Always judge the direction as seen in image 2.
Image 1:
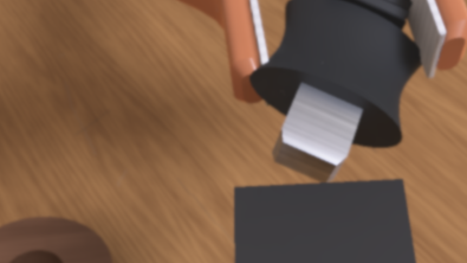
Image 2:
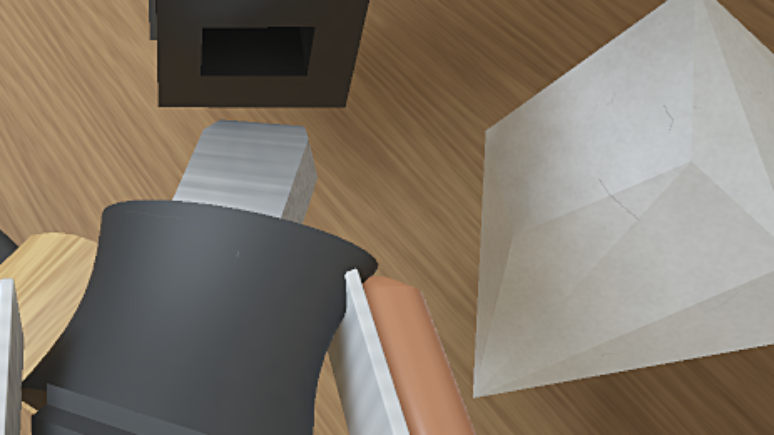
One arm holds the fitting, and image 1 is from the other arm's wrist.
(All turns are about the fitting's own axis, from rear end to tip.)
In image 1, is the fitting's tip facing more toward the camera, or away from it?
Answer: Toward
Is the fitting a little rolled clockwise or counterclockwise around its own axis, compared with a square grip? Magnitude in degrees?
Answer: 21° counterclockwise
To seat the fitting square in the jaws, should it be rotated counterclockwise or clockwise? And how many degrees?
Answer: 21° clockwise
